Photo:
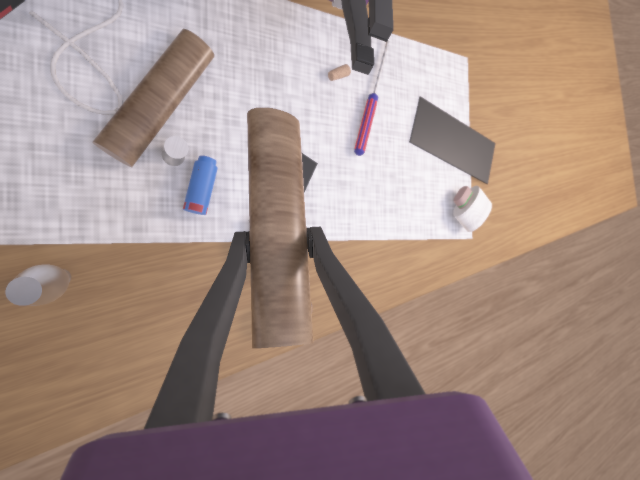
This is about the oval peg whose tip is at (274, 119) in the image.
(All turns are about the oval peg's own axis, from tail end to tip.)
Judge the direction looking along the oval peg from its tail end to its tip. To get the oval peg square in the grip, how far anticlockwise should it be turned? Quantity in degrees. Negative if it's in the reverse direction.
+30

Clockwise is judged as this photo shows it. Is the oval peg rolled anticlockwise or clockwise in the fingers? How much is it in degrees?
30° clockwise
